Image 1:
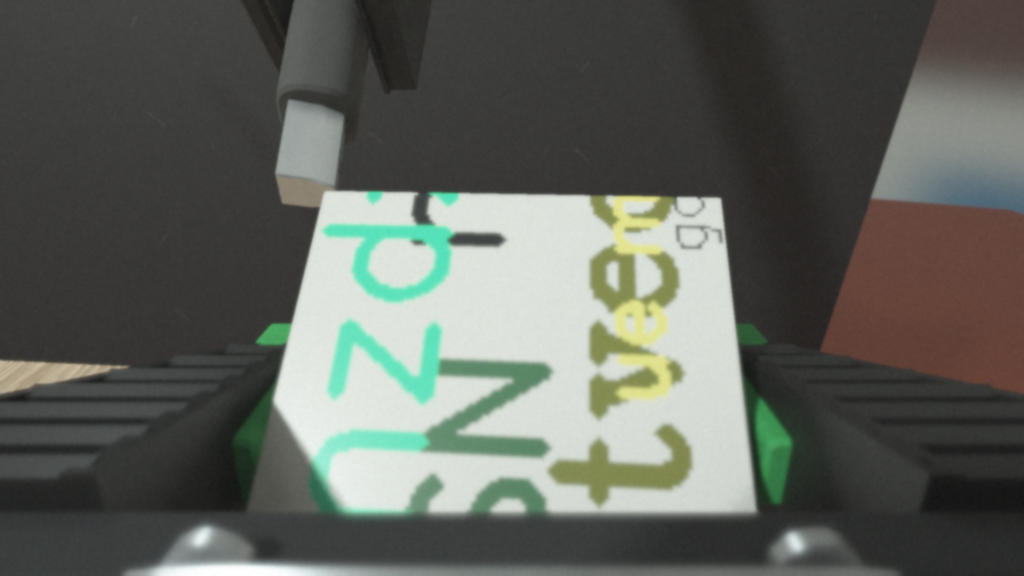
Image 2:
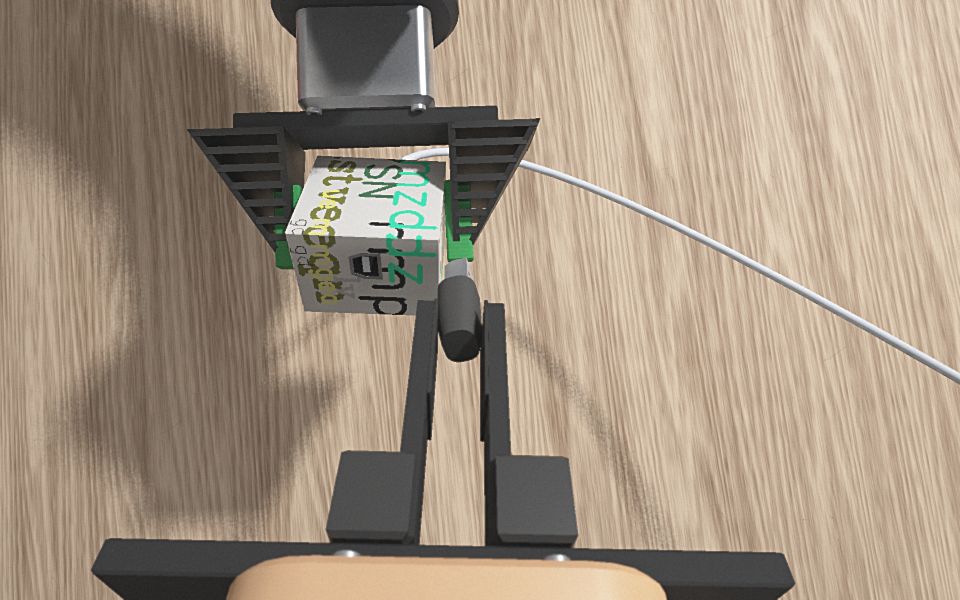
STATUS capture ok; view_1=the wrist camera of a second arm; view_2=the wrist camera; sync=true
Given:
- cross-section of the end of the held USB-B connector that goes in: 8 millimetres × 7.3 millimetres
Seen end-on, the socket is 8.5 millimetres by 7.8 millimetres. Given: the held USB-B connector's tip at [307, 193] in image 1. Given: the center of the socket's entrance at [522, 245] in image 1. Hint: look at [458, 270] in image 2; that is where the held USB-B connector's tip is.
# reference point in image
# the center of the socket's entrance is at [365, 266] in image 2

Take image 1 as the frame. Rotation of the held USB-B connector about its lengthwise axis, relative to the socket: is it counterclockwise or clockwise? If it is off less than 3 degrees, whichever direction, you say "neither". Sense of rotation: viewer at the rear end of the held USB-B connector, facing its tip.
Counterclockwise
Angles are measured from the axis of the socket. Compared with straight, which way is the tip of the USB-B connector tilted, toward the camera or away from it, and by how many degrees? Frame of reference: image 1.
Away from the camera, 5.2°
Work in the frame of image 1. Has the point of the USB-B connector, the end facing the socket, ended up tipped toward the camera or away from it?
Away from it
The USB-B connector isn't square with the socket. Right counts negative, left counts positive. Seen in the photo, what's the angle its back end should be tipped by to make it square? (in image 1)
-3.9°
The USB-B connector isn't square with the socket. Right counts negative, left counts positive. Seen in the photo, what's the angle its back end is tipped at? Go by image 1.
3.9°
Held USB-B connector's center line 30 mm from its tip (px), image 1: [333, 21]
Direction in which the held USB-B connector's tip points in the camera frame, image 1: [-0.01, 0.93, -0.36]
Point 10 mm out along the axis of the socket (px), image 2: [360, 287]
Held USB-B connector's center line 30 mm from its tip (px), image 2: [460, 335]
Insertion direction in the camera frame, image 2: [0.00, -0.70, 0.72]
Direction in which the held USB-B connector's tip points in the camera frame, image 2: [-0.05, -0.62, 0.79]
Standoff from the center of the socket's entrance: 4.8 mm
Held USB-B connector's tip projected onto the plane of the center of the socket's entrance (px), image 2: [458, 259]
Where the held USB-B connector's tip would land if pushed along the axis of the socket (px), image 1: [299, 223]
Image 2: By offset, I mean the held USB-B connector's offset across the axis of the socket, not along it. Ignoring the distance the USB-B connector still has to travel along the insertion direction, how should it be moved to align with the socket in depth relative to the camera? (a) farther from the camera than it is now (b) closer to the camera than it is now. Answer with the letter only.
a
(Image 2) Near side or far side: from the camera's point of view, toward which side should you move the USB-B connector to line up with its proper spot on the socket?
Far side
